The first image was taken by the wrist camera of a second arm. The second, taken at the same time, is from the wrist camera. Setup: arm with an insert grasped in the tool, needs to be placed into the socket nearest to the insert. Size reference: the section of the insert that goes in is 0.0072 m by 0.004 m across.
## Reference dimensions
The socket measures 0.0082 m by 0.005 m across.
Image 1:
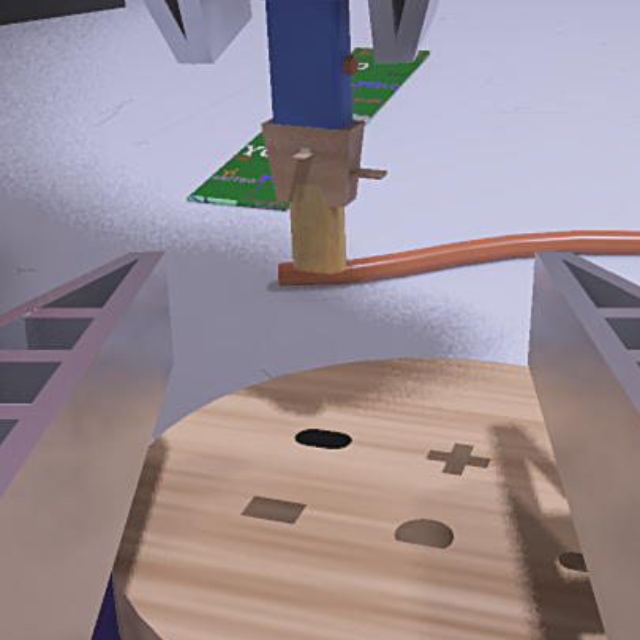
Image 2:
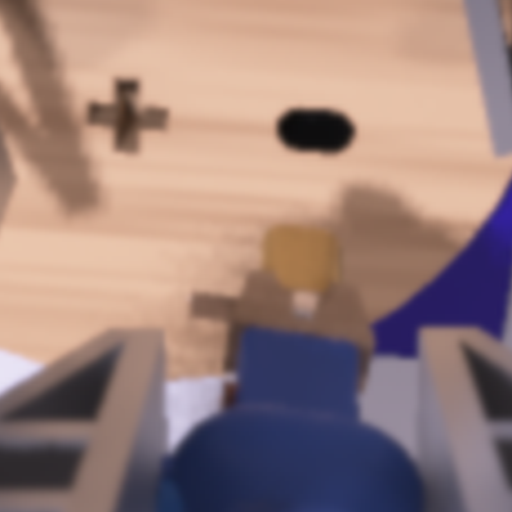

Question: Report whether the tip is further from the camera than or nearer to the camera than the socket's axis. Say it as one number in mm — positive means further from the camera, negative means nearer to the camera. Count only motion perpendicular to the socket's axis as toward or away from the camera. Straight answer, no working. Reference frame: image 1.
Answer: -2

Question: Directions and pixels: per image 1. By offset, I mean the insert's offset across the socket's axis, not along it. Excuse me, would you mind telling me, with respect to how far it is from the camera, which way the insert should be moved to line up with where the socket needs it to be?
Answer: Farther from the camera

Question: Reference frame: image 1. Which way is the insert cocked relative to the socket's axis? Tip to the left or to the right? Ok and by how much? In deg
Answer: 1 deg right

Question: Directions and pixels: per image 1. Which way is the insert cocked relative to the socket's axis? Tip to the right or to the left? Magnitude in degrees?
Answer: 1 deg right

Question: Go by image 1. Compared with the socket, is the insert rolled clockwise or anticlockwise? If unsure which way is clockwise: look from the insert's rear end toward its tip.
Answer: Clockwise

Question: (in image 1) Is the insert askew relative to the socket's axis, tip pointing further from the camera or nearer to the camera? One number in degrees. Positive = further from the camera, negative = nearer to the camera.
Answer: 2

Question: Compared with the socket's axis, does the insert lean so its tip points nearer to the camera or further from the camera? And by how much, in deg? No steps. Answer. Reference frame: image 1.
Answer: 2 deg further

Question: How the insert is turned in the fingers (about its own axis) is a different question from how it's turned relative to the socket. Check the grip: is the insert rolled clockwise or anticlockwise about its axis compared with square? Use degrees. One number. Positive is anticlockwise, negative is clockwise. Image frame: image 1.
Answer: -9
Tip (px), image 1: (319, 267)
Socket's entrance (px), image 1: (323, 438)
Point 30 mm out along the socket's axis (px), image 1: (318, 233)
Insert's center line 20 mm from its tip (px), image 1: (312, 112)
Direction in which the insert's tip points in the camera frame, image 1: [0.03, 0.91, 0.42]
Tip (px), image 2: (301, 245)
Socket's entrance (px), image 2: (315, 130)
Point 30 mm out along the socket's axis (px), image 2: (306, 286)
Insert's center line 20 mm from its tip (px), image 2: (297, 365)
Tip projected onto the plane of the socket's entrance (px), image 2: (309, 114)
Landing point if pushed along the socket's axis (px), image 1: (323, 445)

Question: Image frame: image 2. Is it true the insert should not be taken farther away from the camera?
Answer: No

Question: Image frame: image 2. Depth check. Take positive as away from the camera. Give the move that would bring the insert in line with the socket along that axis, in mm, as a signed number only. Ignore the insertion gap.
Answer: +2
